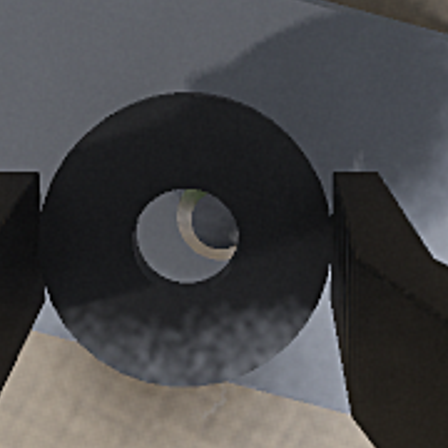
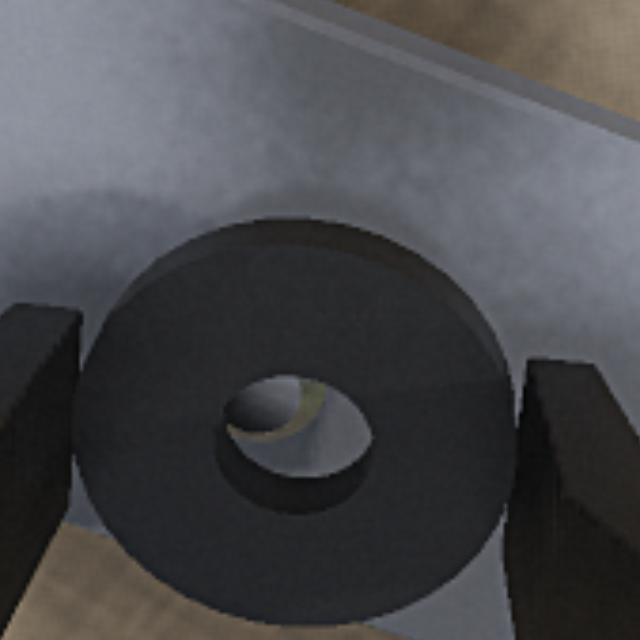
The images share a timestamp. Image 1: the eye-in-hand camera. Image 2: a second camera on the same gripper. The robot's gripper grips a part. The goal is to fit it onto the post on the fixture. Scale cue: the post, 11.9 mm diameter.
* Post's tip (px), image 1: [220, 220]
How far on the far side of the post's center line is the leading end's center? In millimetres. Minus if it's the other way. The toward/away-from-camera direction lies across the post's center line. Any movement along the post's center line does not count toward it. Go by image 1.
1.4
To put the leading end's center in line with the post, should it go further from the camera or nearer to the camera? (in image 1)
Nearer
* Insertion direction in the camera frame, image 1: [0.00, -0.07, 1.00]
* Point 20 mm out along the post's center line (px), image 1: [214, 267]
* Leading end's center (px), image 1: [187, 232]
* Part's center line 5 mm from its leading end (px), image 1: [186, 241]
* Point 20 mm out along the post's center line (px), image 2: [225, 527]
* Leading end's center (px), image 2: [300, 412]
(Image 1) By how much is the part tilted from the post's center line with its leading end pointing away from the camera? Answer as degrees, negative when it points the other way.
3.2
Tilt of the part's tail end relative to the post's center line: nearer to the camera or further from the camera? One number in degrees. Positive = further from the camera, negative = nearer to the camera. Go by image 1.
-3.2
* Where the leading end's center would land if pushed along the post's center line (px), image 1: [189, 224]
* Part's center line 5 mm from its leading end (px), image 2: [293, 445]
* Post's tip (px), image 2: [255, 393]
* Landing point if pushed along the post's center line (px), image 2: [303, 391]
